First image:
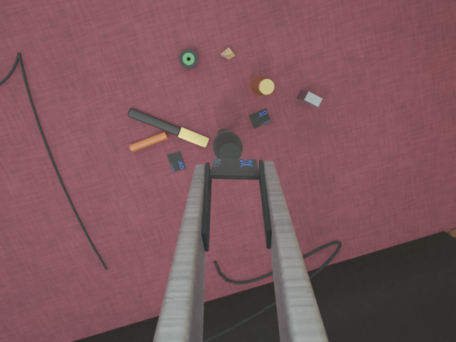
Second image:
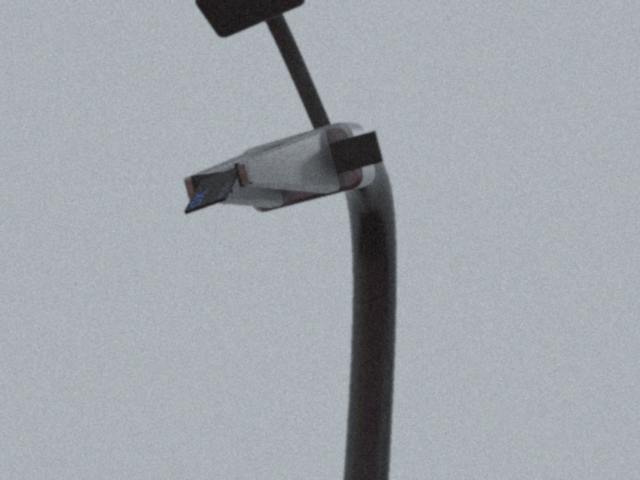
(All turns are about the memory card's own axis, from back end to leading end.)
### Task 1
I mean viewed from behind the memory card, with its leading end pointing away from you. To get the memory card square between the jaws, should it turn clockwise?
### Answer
No
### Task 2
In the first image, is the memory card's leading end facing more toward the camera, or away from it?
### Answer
Away
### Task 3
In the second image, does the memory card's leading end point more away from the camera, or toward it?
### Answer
Toward
